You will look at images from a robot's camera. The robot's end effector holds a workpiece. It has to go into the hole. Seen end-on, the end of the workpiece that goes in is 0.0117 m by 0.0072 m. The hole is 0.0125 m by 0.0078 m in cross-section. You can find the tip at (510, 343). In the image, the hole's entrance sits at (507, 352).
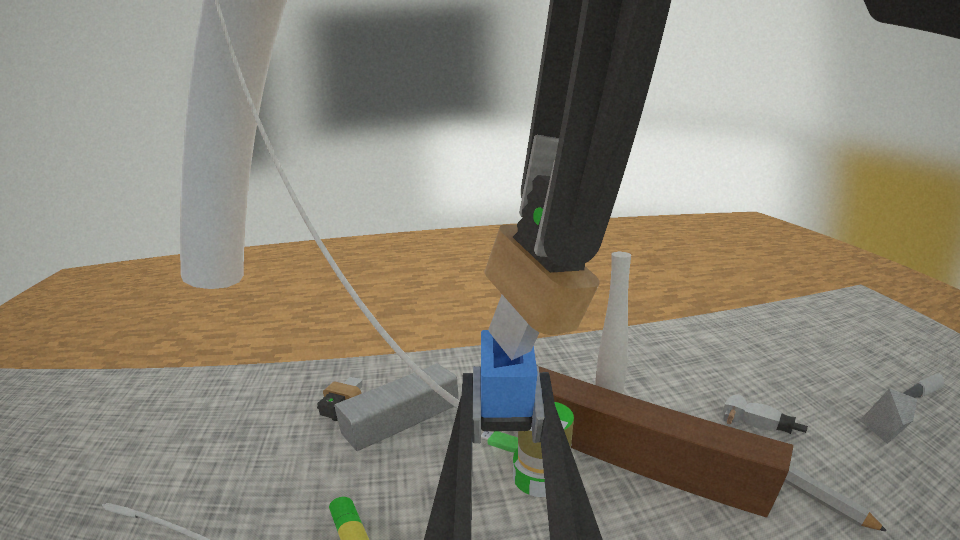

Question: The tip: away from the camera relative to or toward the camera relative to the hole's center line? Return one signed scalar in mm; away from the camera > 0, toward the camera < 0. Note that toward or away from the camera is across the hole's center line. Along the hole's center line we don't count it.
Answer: -2.6
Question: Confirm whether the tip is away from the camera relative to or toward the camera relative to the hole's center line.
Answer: Toward
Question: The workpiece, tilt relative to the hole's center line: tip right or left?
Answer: Left
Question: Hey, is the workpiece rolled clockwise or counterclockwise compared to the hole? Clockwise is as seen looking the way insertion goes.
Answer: Counterclockwise
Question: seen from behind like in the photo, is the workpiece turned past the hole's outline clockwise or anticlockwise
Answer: anticlockwise
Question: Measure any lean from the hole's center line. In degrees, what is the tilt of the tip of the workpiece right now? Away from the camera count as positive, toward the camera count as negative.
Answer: -2.7°
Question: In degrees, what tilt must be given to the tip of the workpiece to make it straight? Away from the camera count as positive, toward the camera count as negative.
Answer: +2.7°
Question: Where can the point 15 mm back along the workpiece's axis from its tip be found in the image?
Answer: (530, 296)
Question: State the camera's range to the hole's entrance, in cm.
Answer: 12.3 cm
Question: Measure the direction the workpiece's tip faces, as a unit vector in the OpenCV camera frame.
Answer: [-0.28, 0.83, 0.48]
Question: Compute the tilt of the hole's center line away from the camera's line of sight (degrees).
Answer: 48.5
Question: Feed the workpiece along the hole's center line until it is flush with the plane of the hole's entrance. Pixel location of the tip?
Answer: (509, 358)
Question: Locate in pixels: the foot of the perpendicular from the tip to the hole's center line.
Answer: (508, 337)
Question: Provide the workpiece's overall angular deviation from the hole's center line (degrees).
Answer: 16.3
